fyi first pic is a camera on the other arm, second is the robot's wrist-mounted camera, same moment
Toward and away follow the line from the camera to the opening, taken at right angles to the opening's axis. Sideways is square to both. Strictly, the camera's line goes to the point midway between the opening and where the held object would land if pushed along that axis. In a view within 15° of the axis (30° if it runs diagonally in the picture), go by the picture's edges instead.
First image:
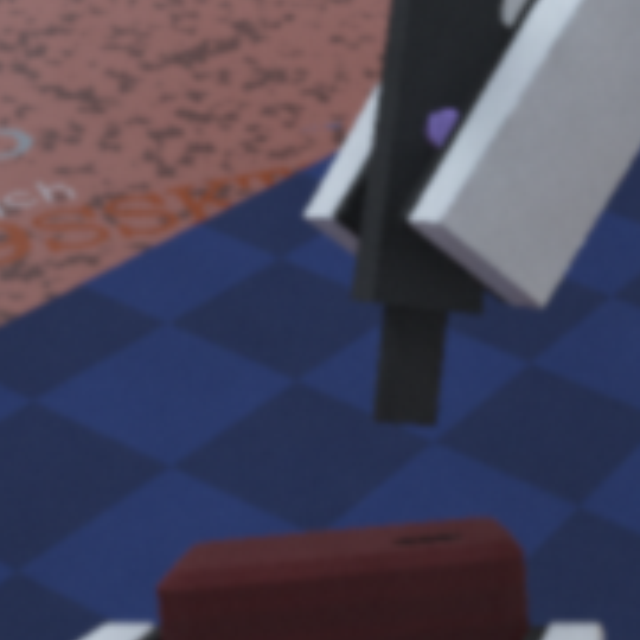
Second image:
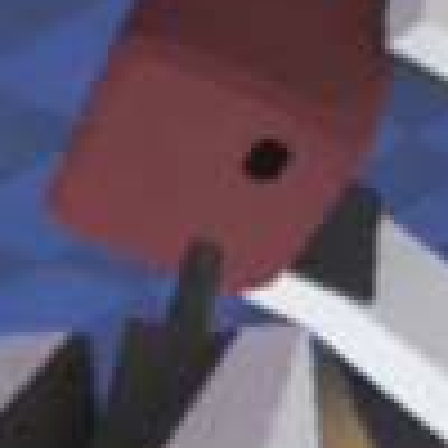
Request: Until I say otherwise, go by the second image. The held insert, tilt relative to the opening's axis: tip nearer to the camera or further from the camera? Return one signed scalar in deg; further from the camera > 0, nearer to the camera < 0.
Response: 9

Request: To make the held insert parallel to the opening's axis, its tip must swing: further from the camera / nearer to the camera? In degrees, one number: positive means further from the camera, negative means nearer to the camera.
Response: -9

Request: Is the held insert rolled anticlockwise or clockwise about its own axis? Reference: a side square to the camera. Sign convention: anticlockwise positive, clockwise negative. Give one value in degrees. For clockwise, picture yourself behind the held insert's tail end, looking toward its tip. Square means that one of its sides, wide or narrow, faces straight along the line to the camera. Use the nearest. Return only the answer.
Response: 5

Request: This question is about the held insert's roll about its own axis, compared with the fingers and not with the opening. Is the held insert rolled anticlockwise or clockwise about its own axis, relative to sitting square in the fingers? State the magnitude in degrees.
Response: 17° clockwise

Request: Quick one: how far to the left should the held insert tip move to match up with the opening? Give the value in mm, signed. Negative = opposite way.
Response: -2

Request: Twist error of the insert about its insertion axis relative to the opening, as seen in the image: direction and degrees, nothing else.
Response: counterclockwise 15°

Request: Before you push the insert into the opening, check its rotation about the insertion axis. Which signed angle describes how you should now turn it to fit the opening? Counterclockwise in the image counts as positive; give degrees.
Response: -15°
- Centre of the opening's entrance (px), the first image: [427, 539]
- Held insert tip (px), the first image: [404, 423]
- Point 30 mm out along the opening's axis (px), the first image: [401, 180]
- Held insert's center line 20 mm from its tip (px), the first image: [428, 187]
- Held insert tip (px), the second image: [203, 263]
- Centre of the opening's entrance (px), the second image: [266, 160]
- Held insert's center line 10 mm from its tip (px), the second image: [174, 370]
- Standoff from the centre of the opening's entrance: 10 mm
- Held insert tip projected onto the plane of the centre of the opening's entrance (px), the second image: [239, 159]
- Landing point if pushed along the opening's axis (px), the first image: [412, 537]
